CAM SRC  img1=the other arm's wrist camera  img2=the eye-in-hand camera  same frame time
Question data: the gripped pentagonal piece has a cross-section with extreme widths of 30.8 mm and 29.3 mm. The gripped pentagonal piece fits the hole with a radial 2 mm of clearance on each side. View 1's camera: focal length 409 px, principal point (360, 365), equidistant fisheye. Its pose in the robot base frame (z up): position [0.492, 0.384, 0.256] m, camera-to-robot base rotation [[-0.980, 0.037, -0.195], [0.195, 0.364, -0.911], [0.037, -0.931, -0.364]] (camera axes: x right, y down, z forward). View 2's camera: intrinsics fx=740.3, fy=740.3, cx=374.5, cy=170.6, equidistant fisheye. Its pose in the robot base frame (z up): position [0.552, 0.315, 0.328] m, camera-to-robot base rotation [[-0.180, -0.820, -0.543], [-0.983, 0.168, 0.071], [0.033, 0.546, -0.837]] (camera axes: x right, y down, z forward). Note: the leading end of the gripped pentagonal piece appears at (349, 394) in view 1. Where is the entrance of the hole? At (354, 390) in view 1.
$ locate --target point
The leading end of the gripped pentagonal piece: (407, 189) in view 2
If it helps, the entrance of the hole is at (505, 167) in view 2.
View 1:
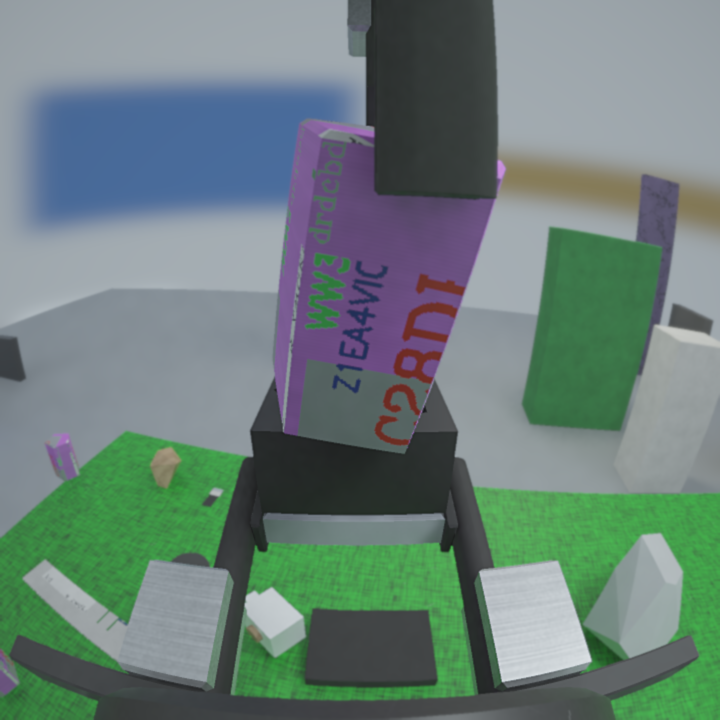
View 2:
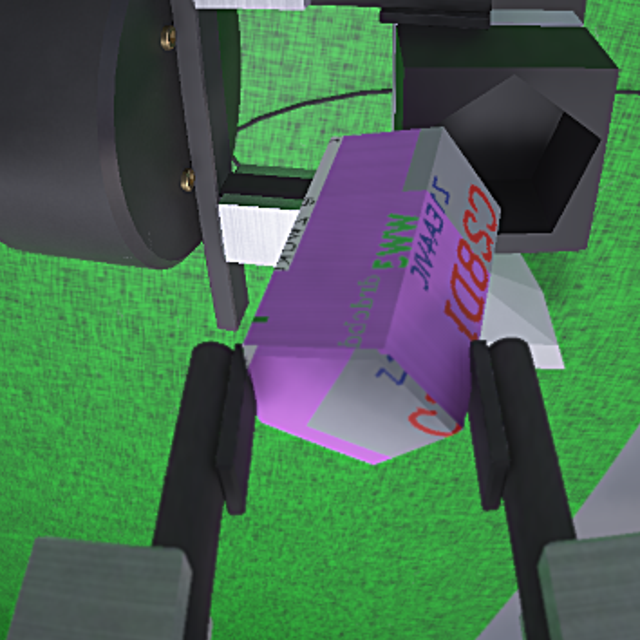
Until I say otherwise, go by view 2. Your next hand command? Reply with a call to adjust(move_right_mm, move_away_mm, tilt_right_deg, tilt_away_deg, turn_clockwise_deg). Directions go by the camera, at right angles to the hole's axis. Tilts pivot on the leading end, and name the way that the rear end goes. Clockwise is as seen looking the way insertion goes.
adjust(17.6, 5.7, 17, -6, -20)
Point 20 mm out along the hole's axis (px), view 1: (354, 304)
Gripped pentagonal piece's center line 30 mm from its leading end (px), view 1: (386, 234)
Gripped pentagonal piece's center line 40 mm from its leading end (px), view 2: (349, 386)
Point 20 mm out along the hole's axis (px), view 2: (528, 232)
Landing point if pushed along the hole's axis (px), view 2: (404, 166)
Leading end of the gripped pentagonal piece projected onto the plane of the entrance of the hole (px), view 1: (349, 431)
